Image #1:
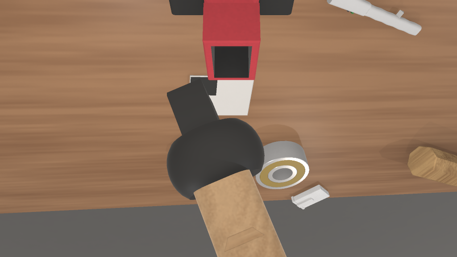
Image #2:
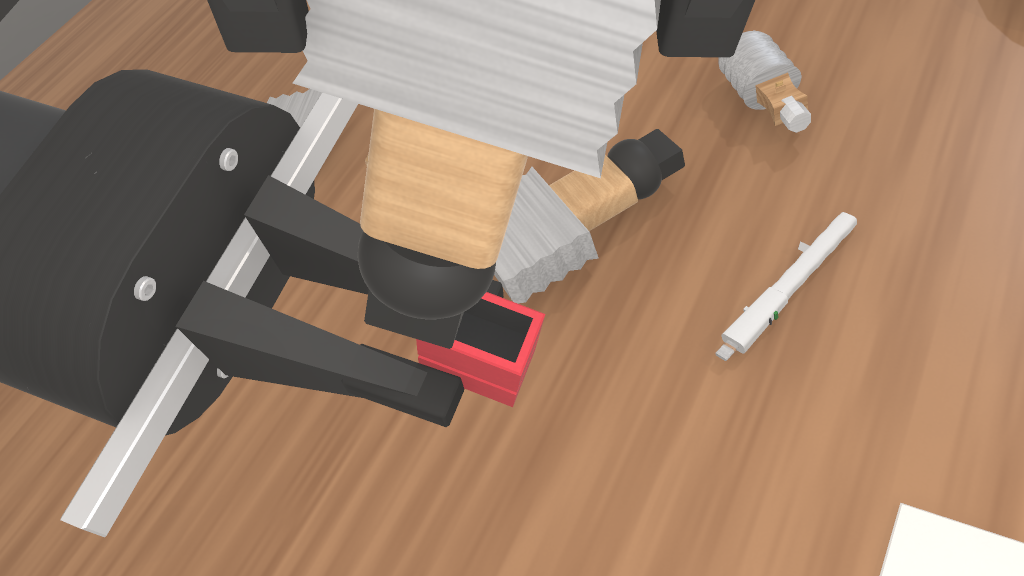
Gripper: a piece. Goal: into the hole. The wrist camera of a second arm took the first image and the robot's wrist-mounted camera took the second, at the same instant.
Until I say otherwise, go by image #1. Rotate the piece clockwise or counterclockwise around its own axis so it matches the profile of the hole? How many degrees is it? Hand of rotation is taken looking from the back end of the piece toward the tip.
clockwise, 7°
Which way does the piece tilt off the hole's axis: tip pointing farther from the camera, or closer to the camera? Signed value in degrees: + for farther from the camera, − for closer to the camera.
0
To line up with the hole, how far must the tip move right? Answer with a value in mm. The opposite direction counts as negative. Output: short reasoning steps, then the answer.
Tip at x=190, y=96, hole at x=231, y=63
Gap along the axis ≈ 14.0 mm
Pushed straight in, it lands at x=192, y=44
Its miss has a component of 39.0 px left
Scale that way ≈ 3.82 px/mm
Offset = 39.0 / 3.82 = 10.2 mm
Answer: 10.2
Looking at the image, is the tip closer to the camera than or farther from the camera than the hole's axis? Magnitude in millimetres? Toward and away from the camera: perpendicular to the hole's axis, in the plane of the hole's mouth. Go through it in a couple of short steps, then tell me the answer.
Image #1: tip at x=190, y=96, hole at x=231, y=63
Image #2: tip at x=413, y=321, hole at x=481, y=324
Let g be the gap along the axis, d the offset away from image #1's camera, and s the offset to the right in image #1
s ≈ -10.2 mm
In image #1 it looks 7.8 mm out along the axis: 0.89 g + 0.46 d + 0.03 s = 7.8
In image #2 it looks -12.2 mm across the axis (right is positive): 0.94 d + 0.33 s = -12.2
Solving: g = 14.0 mm, d = -9.4 mm
Answer: closer, 9.4 mm
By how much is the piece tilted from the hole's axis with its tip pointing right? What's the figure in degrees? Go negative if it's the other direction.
-22
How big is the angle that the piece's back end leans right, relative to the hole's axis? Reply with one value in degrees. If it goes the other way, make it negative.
22
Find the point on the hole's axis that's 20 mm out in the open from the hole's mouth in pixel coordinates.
x=231, y=133
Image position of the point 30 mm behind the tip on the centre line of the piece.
x=239, y=217
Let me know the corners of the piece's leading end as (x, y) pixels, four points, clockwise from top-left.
x=167, y=92, x=199, y=78, x=210, y=100, x=183, y=112
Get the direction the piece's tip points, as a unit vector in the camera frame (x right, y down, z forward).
[-0.38, -0.89, 0.26]
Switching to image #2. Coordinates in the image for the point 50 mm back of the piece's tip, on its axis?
x=464, y=81
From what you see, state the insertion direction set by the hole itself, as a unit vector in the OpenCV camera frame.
[-0.08, 0.42, 0.90]
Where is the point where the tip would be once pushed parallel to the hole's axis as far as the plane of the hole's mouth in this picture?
x=416, y=348
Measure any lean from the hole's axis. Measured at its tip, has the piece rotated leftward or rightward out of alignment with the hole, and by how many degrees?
Leftward, 10°
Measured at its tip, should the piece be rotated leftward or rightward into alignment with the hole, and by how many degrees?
Rightward, 10°
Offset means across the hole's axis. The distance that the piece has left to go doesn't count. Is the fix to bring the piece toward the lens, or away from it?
Away from the lens, 5.2 mm.
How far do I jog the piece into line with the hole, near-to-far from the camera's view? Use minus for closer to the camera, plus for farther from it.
+5.2 mm
